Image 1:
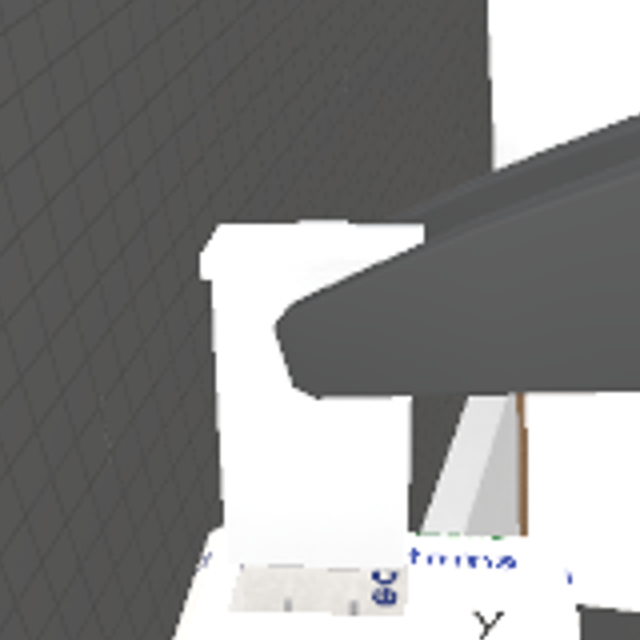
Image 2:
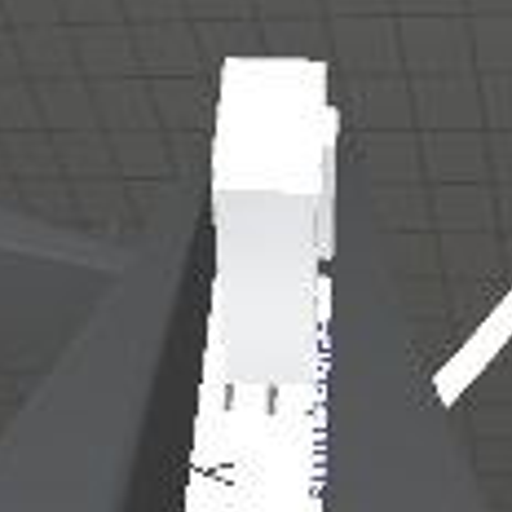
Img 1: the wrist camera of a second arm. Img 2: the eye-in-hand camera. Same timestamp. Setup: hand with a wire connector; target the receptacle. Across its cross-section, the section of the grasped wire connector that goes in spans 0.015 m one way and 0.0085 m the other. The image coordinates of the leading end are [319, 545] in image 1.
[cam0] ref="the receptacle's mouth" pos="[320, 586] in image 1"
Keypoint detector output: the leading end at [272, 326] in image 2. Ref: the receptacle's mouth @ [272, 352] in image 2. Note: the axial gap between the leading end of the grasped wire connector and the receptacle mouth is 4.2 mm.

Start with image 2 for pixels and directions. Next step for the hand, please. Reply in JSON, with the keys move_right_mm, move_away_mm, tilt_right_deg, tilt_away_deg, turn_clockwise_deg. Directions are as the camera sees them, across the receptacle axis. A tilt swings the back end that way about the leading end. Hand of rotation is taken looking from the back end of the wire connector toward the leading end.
{"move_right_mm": 0.0, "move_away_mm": 0.0, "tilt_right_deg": 0, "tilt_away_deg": 0, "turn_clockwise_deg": 0}
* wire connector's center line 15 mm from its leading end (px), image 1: [317, 386]
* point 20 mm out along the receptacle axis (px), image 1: [317, 377]
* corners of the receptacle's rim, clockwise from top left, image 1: [241, 558], [410, 564], [405, 617], [226, 611]
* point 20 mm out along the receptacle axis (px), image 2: [271, 216]
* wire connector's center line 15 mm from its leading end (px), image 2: [271, 222]
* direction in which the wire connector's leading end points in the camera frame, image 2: [0.00, 0.71, 0.71]
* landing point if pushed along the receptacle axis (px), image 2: [272, 352]
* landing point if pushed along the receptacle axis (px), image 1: [320, 586]
